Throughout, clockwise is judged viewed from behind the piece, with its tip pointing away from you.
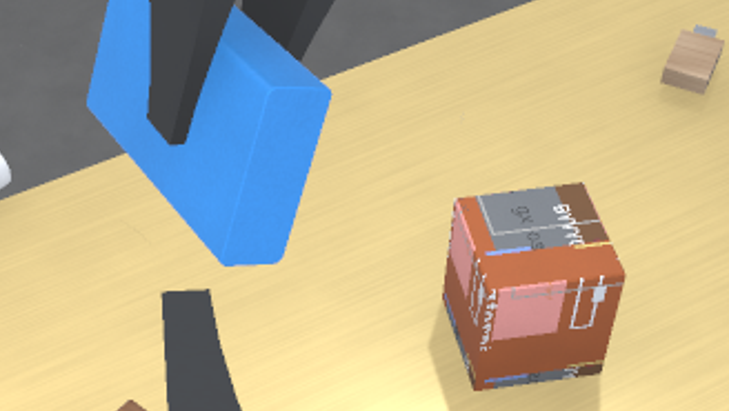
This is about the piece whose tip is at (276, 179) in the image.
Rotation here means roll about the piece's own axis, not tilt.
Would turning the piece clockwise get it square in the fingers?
yes
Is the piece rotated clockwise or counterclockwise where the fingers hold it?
counterclockwise
